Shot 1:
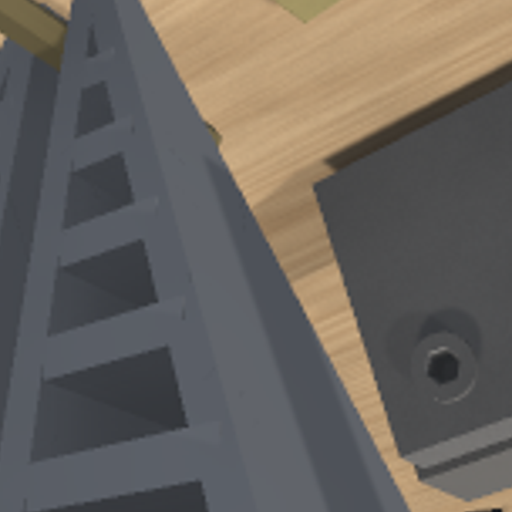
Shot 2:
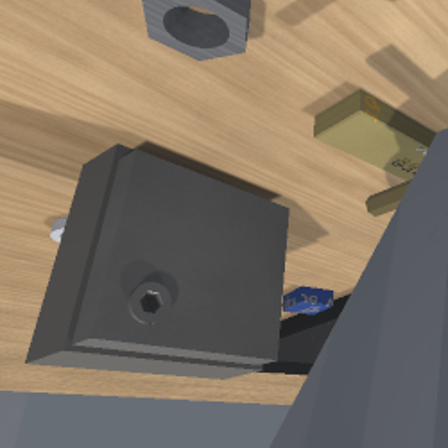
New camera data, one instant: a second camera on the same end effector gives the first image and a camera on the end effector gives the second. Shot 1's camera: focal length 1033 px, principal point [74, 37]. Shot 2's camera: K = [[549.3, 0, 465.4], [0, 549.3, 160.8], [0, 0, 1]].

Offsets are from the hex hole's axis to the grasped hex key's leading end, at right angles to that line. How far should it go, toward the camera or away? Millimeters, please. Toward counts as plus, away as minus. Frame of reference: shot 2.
+8 mm
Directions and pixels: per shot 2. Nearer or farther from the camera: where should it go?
nearer
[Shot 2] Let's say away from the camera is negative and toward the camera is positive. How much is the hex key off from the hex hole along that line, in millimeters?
-8 mm
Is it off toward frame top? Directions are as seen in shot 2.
Yes
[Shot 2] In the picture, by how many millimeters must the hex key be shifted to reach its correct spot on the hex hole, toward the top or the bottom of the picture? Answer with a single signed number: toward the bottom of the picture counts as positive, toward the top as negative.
+3 mm
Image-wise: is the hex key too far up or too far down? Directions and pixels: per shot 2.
Too far up
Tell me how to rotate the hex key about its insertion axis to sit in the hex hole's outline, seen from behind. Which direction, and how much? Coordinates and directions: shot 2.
Counterclockwise, 9 degrees
